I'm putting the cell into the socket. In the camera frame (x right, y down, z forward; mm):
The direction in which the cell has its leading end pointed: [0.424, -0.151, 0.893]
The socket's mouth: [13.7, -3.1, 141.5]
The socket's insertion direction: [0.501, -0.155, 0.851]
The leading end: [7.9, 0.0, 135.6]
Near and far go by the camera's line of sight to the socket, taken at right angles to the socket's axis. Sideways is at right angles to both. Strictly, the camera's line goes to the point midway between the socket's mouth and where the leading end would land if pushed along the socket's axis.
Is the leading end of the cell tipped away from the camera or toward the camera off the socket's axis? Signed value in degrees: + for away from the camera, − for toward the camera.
5
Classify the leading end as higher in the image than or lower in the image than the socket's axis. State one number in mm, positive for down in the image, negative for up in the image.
1.2
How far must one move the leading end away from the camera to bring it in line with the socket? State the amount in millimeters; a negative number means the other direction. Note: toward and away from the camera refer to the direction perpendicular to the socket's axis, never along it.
-2.5
